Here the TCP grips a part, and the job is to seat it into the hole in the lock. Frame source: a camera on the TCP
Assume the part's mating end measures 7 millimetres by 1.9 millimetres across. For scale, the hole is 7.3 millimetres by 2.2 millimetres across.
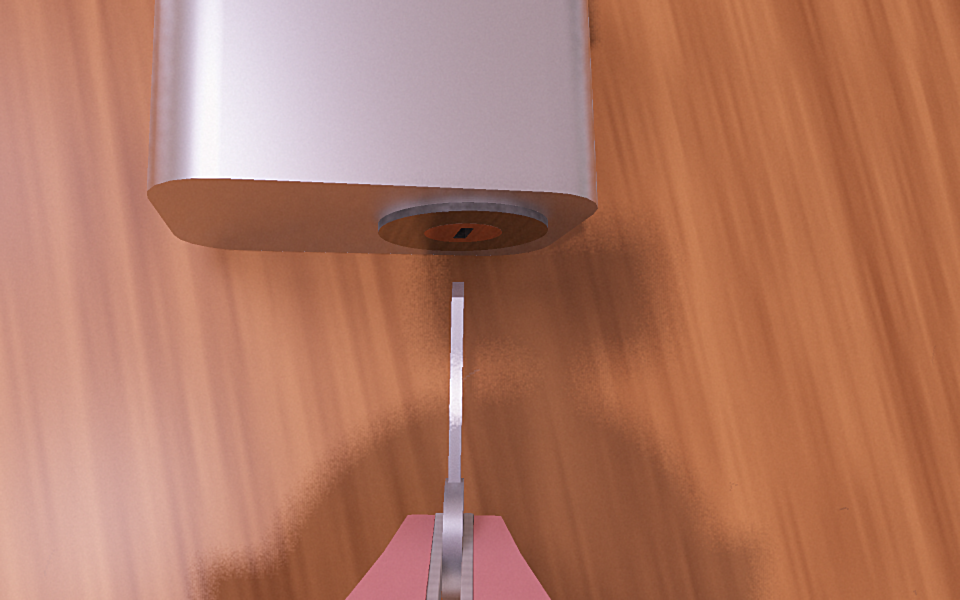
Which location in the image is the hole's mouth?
(463, 233)
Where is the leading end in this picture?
(458, 282)
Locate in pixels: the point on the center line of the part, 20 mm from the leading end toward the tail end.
(456, 404)
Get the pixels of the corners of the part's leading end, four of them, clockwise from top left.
(452, 281), (463, 281), (464, 284), (452, 284)
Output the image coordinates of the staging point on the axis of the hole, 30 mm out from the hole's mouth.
(467, 414)
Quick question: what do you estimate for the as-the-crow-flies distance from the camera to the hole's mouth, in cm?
12.8 cm
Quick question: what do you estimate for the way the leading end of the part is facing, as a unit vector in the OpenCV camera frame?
[0.01, -0.99, 0.15]
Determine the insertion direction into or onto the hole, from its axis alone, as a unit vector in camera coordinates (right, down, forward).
[-0.02, -0.99, 0.15]
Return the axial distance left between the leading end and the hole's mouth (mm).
8.3
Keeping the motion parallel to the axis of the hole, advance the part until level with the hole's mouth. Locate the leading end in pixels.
(457, 234)
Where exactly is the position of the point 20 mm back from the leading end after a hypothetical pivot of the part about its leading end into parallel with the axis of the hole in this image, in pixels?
(460, 404)
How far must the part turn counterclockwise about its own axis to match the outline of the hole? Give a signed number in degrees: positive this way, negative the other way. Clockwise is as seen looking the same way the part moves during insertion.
-12
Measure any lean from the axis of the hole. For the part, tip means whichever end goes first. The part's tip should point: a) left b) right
a
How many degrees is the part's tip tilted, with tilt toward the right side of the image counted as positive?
2°
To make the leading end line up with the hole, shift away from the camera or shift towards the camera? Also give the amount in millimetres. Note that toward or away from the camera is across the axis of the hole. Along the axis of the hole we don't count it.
0.6 mm towards
